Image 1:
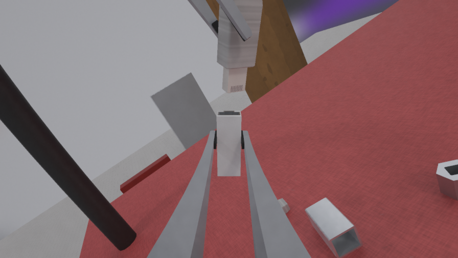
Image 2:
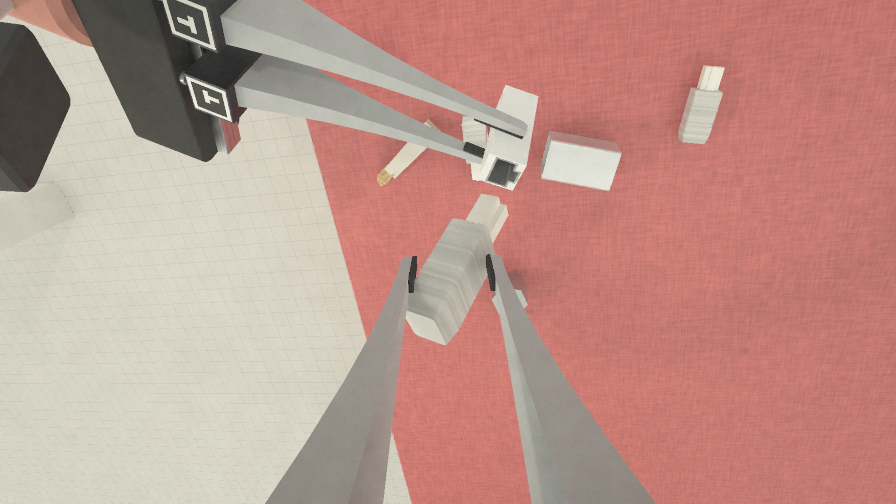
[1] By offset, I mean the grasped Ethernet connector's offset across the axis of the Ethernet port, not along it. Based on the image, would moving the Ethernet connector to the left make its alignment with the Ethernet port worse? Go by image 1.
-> No
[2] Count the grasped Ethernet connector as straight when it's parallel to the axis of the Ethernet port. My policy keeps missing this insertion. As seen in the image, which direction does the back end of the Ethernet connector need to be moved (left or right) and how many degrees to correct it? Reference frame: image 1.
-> Left, 4 degrees
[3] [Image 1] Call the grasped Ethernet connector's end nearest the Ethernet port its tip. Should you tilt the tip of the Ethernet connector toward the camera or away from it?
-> toward
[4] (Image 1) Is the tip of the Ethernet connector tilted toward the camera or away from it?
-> away
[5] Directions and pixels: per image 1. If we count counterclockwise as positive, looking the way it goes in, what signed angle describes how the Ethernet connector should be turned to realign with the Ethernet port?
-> -29°
